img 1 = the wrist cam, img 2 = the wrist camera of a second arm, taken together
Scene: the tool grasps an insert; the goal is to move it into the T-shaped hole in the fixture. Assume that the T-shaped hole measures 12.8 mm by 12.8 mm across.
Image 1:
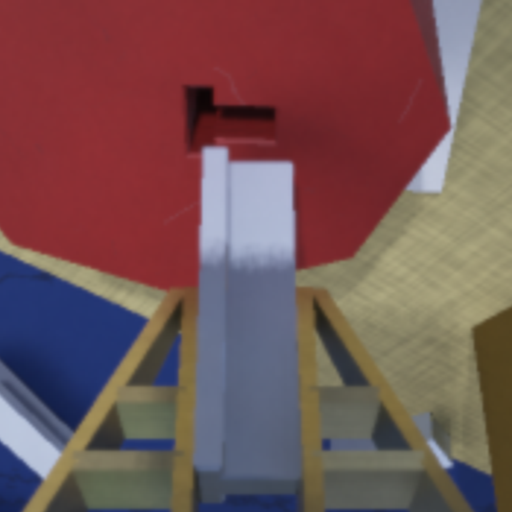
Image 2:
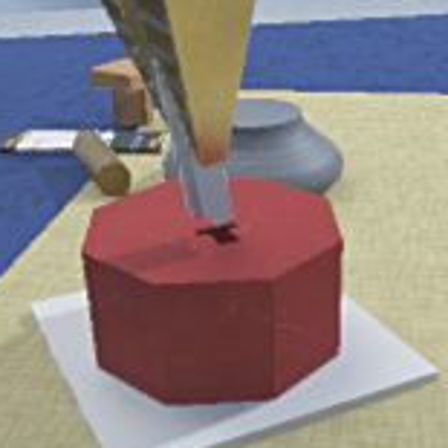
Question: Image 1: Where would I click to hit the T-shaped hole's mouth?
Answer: (231, 124)
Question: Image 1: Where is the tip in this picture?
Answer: (248, 172)
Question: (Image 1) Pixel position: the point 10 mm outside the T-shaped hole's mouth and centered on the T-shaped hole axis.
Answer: (226, 170)
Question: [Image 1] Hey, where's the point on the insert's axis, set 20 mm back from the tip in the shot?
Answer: (248, 294)
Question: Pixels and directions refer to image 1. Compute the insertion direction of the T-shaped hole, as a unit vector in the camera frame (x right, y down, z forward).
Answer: [0.05, -0.73, 0.68]
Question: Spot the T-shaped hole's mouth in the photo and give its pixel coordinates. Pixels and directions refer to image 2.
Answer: (221, 234)
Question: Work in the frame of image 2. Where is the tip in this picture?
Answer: (216, 215)
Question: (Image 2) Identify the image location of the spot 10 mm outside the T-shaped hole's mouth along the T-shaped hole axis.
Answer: (220, 202)
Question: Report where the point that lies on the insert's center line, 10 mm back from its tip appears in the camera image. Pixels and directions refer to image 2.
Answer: (209, 184)
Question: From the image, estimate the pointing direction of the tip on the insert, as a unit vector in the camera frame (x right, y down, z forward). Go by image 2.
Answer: [0.16, 0.81, 0.57]
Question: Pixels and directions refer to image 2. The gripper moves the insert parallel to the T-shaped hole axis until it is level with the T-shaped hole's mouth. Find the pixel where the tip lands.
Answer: (217, 239)
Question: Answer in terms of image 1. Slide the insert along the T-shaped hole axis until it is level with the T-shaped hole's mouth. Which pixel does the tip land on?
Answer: (250, 137)
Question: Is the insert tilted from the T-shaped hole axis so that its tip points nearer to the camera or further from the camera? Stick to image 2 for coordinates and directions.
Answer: Further
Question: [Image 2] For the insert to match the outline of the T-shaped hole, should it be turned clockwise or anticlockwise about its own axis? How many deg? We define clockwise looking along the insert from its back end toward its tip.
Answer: 0°
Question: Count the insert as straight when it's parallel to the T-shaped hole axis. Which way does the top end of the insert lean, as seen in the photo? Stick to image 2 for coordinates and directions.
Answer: Left
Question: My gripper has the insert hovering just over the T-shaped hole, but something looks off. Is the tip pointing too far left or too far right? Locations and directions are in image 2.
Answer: Too far right.
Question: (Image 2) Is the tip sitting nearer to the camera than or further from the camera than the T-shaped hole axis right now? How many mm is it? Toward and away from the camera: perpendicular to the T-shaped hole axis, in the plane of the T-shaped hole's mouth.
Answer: Nearer, 3.6 mm
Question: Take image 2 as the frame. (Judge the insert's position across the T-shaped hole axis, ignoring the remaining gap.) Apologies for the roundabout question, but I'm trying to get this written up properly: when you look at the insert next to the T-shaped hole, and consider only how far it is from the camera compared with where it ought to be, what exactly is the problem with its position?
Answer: It's too close to the camera
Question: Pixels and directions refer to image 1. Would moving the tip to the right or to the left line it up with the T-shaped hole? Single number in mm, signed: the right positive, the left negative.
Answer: -3.0
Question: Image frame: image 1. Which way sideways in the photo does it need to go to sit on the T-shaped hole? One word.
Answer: left
